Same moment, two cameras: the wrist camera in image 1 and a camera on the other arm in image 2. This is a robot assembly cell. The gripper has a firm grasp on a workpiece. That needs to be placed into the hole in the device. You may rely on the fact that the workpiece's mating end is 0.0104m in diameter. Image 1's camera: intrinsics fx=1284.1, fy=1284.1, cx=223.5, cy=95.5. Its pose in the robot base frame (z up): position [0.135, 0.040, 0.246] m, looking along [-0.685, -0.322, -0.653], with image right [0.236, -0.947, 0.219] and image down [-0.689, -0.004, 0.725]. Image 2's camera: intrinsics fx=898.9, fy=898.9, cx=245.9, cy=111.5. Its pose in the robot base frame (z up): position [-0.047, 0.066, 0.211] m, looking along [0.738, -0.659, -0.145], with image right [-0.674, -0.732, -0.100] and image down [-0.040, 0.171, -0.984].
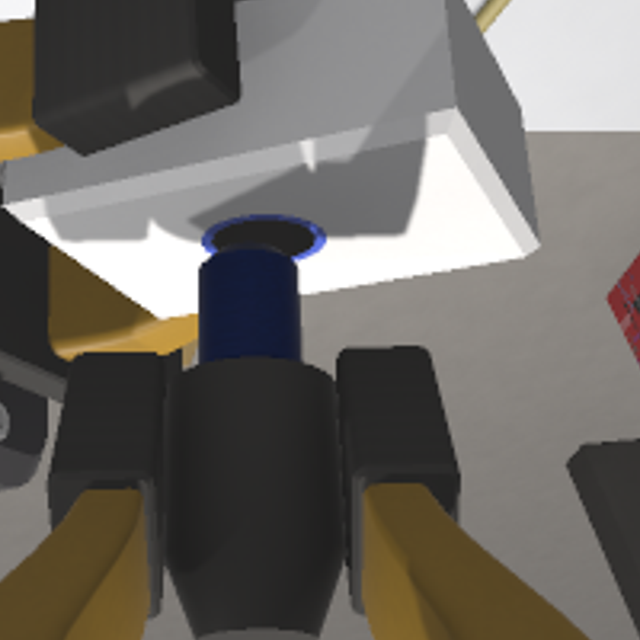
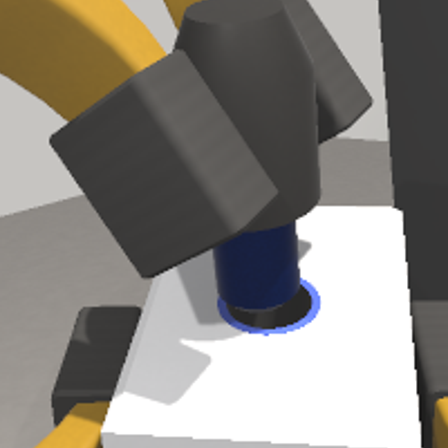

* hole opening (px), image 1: (263, 240)
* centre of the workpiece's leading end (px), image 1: (247, 258)
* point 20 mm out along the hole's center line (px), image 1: (268, 432)
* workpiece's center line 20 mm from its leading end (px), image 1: (252, 450)
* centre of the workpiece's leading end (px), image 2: (259, 294)
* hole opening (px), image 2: (269, 301)
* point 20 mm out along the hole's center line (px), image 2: (264, 161)
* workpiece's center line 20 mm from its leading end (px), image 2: (246, 149)
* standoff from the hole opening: 2.1 mm
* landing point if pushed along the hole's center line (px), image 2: (259, 308)
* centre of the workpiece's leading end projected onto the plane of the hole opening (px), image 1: (247, 239)
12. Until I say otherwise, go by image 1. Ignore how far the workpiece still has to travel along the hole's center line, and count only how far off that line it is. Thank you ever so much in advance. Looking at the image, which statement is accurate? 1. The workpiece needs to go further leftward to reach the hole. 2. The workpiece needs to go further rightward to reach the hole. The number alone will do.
2
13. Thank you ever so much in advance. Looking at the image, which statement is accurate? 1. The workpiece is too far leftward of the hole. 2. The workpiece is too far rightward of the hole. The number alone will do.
1
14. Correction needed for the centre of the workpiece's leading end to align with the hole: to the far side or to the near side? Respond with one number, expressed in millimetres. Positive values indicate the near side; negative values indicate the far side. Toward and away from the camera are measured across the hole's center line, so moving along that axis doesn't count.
-0.4
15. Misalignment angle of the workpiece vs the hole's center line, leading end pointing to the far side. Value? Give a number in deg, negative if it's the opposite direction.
3
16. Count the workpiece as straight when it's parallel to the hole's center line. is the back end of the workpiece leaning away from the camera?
no
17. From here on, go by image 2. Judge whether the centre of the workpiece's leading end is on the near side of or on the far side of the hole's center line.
near side
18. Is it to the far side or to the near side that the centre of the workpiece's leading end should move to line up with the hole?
far side
